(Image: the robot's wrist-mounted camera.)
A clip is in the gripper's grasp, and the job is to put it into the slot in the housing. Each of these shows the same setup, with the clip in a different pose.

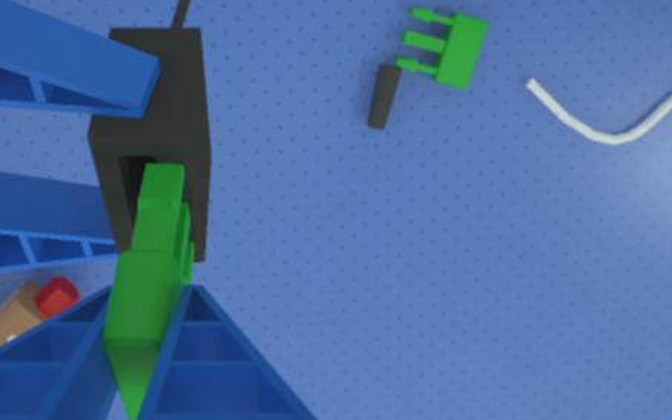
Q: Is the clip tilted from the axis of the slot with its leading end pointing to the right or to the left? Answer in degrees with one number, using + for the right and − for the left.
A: 2
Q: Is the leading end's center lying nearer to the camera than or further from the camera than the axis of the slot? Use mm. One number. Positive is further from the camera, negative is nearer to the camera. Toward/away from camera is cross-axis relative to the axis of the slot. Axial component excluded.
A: -3.6
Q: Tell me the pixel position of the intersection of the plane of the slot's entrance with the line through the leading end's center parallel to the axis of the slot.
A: (172, 200)

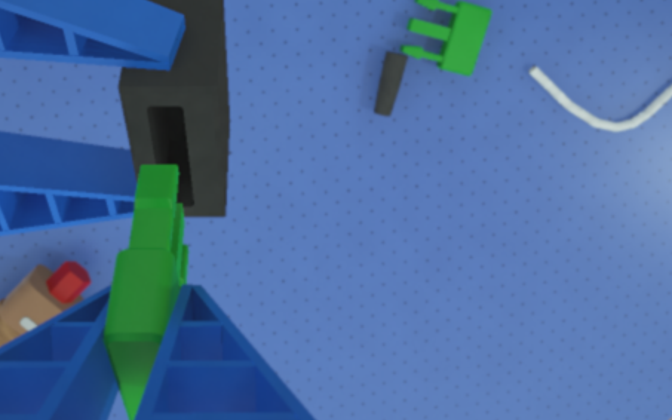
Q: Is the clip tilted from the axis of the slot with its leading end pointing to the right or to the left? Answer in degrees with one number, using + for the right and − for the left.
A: 0
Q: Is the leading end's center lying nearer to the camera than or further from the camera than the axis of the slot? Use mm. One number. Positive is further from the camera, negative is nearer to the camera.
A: 0.0
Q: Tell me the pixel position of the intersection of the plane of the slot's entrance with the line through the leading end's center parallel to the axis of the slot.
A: (172, 160)

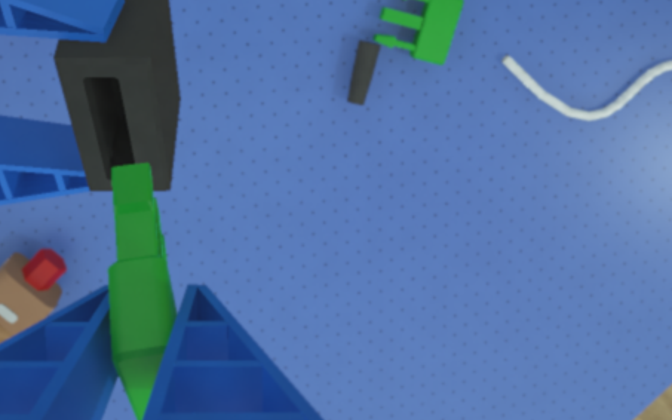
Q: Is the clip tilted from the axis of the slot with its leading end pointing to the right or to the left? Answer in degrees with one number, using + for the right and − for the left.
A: -11
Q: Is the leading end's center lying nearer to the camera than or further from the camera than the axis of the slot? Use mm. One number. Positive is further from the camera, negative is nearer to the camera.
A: -2.8
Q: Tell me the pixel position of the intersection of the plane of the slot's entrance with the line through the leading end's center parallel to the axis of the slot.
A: (151, 130)

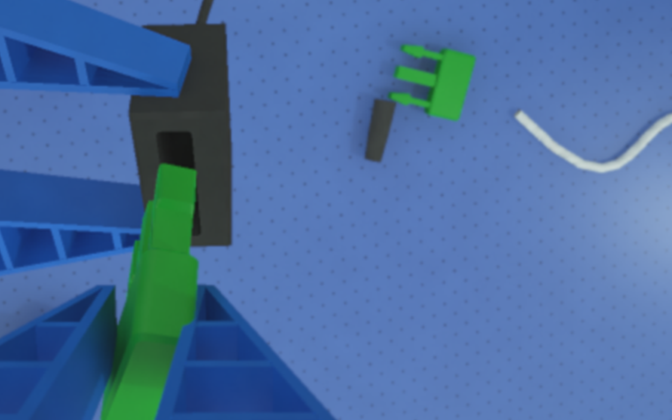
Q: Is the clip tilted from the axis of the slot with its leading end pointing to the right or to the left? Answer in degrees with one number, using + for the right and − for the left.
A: 1
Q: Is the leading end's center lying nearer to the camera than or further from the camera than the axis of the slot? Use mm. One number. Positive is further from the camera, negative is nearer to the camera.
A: -4.8
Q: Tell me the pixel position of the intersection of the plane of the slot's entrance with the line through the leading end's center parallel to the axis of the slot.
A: (166, 171)

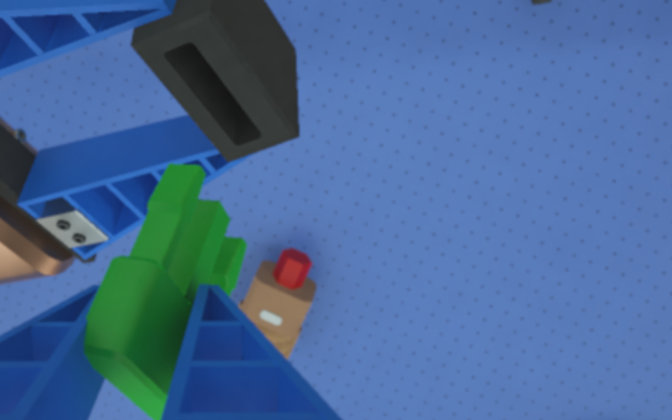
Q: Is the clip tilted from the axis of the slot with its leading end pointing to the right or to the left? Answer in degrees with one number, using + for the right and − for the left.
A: 15
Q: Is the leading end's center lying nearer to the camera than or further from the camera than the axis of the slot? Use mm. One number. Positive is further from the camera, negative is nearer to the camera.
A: 2.1
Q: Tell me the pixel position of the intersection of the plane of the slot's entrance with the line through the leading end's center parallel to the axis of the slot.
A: (216, 104)

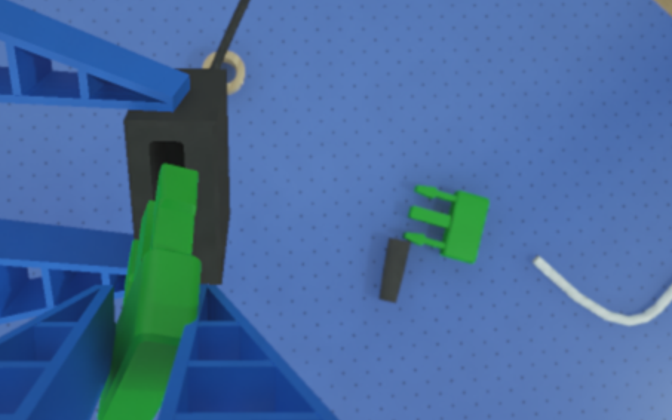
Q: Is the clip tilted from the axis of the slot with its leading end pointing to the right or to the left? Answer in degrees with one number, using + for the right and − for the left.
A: -7
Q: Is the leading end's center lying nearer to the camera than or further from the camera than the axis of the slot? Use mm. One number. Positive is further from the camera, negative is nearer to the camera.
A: -5.5
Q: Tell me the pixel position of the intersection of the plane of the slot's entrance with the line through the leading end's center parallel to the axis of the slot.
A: (169, 186)

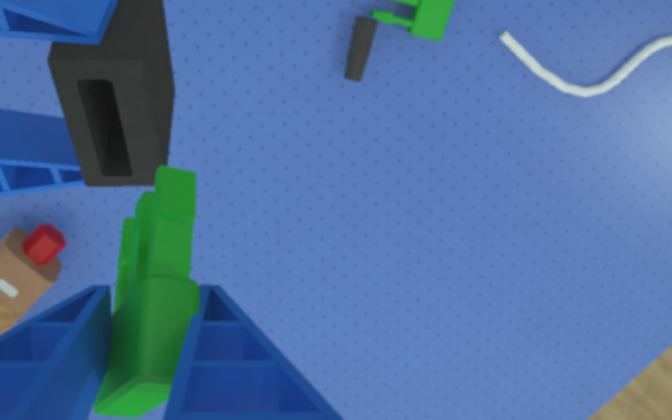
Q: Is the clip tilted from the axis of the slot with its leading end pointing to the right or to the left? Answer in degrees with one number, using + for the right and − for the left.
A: -2
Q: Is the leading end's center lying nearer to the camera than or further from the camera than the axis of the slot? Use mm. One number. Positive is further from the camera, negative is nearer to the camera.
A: -10.1
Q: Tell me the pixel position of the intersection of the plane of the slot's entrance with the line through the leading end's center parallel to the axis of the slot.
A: (167, 111)

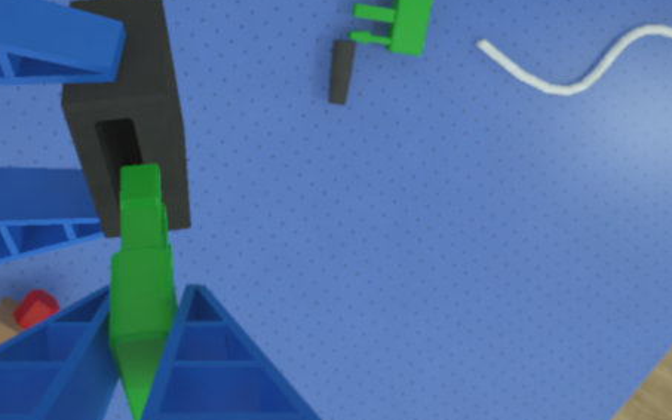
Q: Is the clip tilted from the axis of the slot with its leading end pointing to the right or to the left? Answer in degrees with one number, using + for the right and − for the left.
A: 0
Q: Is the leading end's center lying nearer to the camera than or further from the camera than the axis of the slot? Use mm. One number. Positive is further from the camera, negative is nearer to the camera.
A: 3.9
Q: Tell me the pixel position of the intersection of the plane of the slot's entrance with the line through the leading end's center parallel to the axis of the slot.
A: (147, 186)
